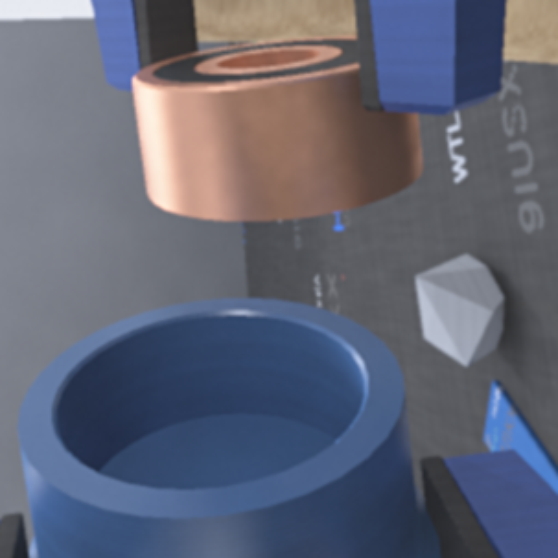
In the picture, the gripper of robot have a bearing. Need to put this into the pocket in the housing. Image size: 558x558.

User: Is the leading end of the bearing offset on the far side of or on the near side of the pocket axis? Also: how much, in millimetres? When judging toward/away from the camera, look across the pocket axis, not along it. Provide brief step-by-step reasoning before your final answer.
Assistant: Leading end at (281, 172), pocket at (207, 383)
Gap along the axis ≈ 15.7 mm
Pushed straight in, it lands at (300, 323)
Its miss has a component of 49.8 px to the far side
Scale that way ≈ 5.31 px/mm
Offset = 49.8 / 5.31 = 9.4 mm
Final answer: 9.4 mm to the far side
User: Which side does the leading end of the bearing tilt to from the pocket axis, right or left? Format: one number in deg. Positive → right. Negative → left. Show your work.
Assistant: Leading end at (281, 172)
10 mm back along its center line: (269, 73)
If it were straight, that would be at (269, 73)
The difference has a component of 0.0 px left
At about 10.26 px/mm, that's 0.0 / 10.26 = 0.0 mm
Its rear end leans asin(0.0 / 10) = 0° that way
Final answer: 0
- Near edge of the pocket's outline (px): (208, 485)
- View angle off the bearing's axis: 73°
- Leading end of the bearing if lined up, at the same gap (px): (185, 214)
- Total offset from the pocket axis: 13.3 mm
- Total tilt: 0°
